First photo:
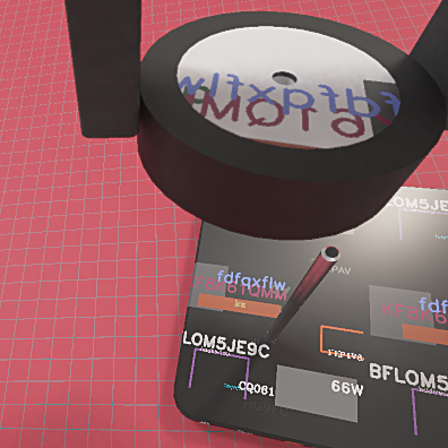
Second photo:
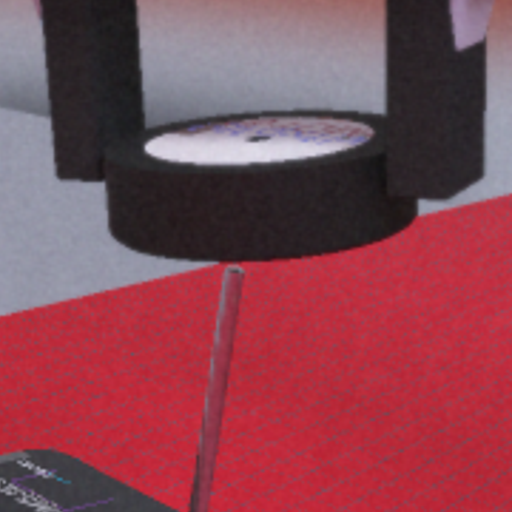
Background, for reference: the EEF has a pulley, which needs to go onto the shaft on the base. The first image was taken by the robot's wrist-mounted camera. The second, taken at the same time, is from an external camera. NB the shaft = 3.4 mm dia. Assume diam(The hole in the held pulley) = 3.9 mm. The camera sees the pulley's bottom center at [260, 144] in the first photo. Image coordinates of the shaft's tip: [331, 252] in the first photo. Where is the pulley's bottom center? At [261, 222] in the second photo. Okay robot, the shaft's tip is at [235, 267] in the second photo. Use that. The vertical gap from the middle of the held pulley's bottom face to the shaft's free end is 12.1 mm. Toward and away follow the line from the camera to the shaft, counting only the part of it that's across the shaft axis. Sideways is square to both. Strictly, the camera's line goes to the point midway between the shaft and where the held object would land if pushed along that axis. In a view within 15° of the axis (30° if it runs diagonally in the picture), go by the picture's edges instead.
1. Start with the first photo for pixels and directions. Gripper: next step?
Swing the pulley's back end 3° left and 11° towards the camera, pivoting on its bottom. Shift the pulley 18.9 mm right and 9.0 mm towards the camera. Then push it straight on.
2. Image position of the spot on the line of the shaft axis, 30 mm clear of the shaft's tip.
[419, 131]
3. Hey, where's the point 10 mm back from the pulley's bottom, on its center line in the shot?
[279, 93]
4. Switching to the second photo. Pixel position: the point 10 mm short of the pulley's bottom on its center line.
[258, 155]
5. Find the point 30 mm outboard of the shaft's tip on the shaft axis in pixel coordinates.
[262, 83]
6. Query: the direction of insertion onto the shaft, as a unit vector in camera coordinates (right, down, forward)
[-0.10, 0.93, 0.35]
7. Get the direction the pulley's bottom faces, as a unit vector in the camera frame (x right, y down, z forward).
[0.09, 0.93, 0.37]
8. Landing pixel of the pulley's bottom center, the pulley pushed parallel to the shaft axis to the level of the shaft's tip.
[249, 300]
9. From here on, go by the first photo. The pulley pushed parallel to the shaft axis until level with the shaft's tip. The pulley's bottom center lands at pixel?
[251, 186]
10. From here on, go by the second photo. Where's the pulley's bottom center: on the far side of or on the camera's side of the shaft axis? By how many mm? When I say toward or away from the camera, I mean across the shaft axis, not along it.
20.7 mm to the camera's side
